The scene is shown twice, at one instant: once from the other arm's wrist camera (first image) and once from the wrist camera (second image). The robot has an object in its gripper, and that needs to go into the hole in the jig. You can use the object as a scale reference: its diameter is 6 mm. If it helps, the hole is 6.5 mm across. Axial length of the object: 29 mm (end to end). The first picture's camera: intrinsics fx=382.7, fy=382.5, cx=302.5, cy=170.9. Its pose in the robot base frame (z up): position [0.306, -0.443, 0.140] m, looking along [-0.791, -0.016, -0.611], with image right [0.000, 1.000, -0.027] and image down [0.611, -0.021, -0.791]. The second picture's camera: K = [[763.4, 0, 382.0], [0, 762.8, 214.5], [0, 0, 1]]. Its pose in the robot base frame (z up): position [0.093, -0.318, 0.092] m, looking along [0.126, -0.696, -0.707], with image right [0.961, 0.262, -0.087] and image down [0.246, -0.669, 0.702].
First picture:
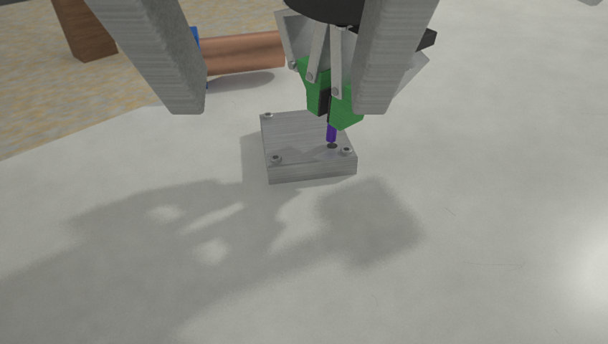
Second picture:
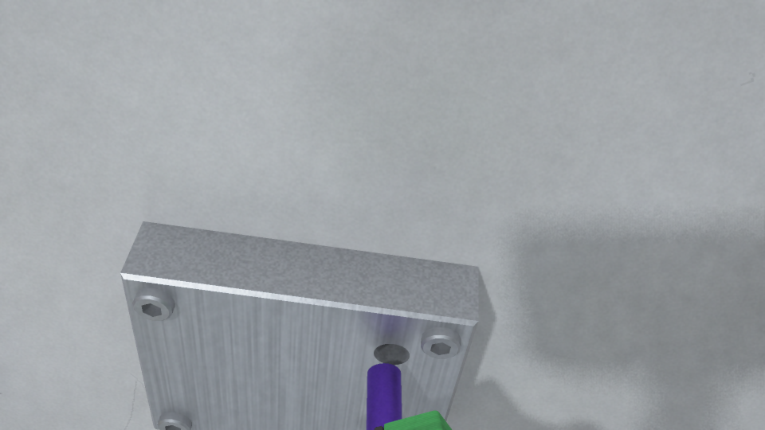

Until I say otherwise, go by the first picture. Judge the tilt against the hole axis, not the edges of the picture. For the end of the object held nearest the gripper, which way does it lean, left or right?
right

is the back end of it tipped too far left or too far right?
right

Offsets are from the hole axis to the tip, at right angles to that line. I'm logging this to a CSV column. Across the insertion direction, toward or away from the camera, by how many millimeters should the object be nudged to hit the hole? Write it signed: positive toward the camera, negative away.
0.8

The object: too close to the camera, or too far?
Too far

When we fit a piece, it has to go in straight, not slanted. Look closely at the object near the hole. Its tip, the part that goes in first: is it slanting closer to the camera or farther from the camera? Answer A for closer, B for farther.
B
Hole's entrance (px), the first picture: x=332, y=145
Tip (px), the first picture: x=330, y=139
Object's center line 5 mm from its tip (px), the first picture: x=331, y=132
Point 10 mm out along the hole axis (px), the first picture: x=332, y=131
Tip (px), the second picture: x=384, y=373
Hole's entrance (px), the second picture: x=391, y=354
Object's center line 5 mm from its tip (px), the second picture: x=384, y=397
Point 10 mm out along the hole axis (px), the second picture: x=387, y=403
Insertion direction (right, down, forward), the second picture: [0.09, -0.70, 0.71]
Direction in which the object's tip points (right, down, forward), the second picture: [0.00, -0.67, 0.75]
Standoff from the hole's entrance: 3.8 mm
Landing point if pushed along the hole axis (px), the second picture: x=385, y=355
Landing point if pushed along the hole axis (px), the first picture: x=330, y=144

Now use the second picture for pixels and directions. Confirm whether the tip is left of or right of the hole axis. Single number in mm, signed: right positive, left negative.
-1.0

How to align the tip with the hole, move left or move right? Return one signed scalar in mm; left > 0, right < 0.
-1.0

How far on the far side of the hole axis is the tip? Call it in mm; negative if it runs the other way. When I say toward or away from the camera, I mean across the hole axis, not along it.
0.6

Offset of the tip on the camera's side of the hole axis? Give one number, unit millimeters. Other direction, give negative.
-0.6
